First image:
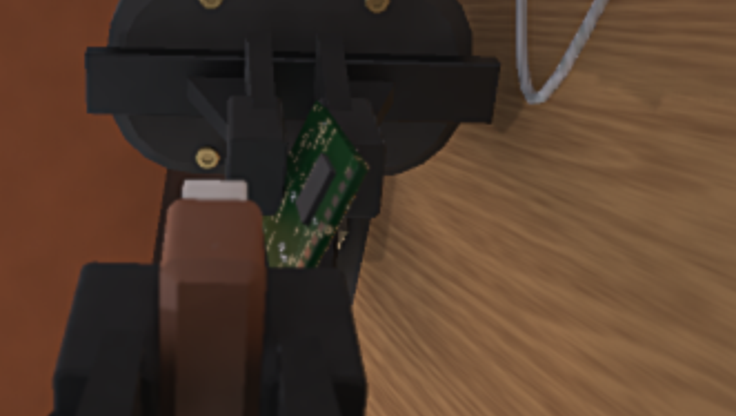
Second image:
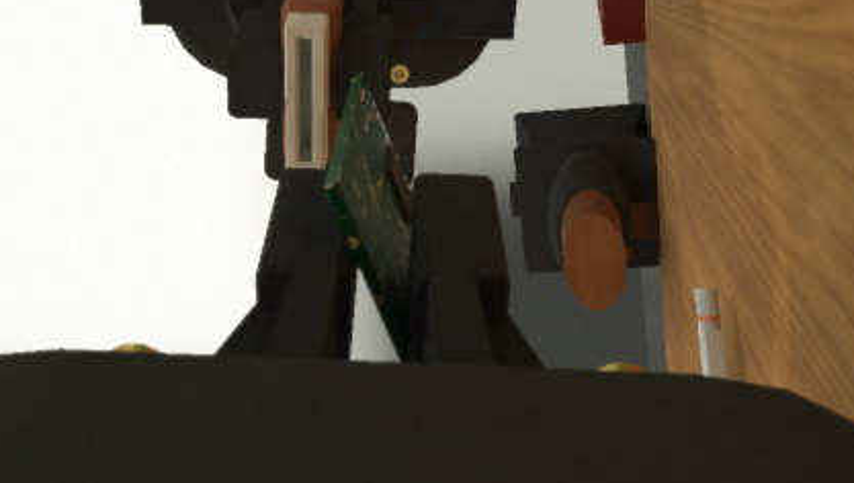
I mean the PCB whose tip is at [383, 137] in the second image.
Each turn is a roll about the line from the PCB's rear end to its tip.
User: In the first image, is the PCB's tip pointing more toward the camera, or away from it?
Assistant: Toward
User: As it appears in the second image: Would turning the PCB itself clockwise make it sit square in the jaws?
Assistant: Yes
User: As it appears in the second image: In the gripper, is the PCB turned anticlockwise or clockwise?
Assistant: Anticlockwise
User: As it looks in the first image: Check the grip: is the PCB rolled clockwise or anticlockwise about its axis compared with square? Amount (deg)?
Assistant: 24° clockwise
